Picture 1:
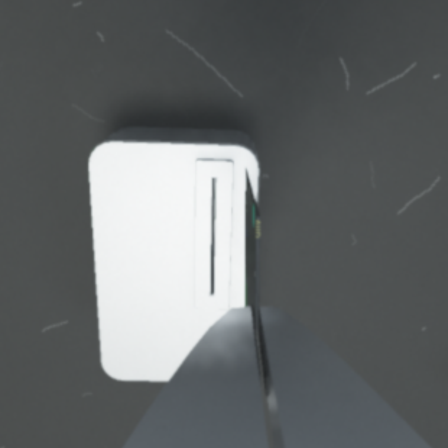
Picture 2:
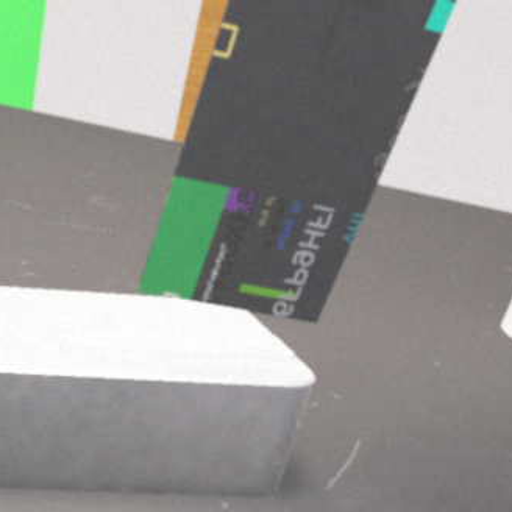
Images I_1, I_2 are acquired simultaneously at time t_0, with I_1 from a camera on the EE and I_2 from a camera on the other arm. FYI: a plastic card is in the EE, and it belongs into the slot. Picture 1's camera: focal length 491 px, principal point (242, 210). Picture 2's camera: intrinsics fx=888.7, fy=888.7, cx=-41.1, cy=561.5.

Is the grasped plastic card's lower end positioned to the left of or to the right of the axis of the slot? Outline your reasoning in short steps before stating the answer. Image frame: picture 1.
Tip at (245, 234), slot at (213, 238)
Gap along the axis ≈ 14.3 mm
Pushed straight in, it lands at (244, 222)
Its miss has a component of 31.3 px right
Scale that way ≈ 2.31 px/mm
Offset = 31.3 / 2.31 = 13.5 mm
So: Right
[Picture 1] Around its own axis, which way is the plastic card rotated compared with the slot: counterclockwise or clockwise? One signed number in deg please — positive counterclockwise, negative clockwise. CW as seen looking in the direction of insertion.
2
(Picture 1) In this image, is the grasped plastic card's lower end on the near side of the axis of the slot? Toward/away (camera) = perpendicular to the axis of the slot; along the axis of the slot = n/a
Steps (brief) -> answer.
Picture 1: tip at (245, 234), slot at (213, 238)
Picture 2: tip at (228, 307), slot at (174, 338)
Let g be the gap along the axis, d the offset away from picture 1's camera, and s the offset to the right in picture 1
s ≈ 13.6 mm
In picture 1 it looks -2.9 mm out along the axis: 0.37 g + 0.93 d - 0.08 s = -2.9
In picture 2 it looks 10.5 mm out along the axis: 0.95 g - 0.12 d - 0.29 s = 10.5
Solving: g = 14.2 mm, d = -7.6 mm
So: Yes
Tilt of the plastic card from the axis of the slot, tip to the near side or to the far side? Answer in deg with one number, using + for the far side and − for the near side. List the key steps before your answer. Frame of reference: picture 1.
If it were straight, the plastic card would be seen about 21° from end-on
It's seen about 15° from end-on
Its tail end leans 21 - 15 = 6° to the near side, so its tip points to the far side
So: 6
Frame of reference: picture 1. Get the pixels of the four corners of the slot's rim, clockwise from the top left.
(212, 180), (215, 180), (213, 293), (210, 292)
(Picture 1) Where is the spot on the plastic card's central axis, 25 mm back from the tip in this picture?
(247, 252)
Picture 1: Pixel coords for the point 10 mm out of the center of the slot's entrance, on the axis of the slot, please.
(212, 247)
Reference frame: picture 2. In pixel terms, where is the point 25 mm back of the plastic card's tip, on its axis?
(263, 213)
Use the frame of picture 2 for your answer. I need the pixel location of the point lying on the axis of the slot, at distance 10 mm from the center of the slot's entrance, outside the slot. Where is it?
(182, 305)
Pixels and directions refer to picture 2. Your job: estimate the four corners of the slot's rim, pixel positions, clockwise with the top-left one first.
(87, 332), (258, 342), (259, 344), (88, 334)
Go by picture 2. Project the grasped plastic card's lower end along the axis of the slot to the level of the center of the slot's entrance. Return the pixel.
(215, 357)
